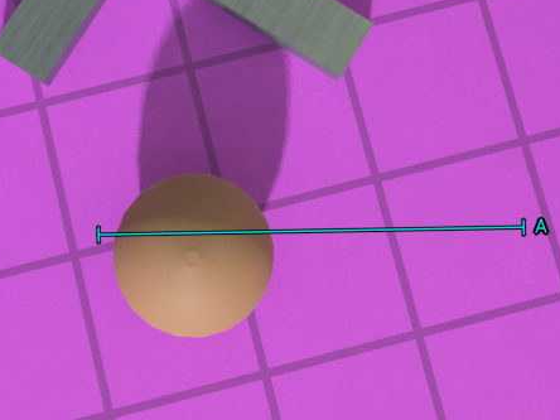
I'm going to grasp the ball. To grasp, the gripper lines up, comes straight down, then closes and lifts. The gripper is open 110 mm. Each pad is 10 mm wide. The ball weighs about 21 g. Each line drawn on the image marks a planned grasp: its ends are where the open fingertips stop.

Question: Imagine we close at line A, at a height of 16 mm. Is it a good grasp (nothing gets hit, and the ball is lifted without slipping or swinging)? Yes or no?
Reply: Yes
